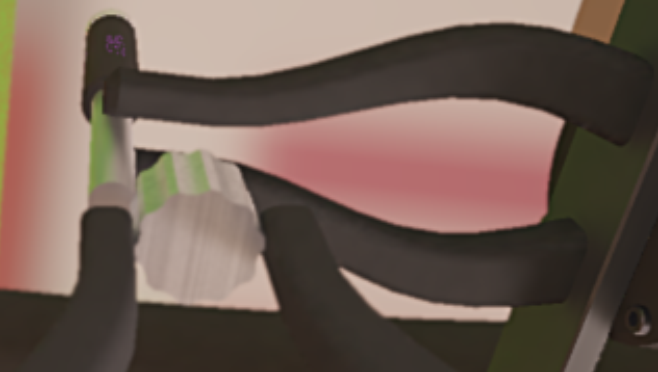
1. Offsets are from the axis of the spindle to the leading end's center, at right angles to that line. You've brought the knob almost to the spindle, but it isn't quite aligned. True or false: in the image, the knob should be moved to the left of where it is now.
True
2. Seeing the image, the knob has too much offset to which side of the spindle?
The right
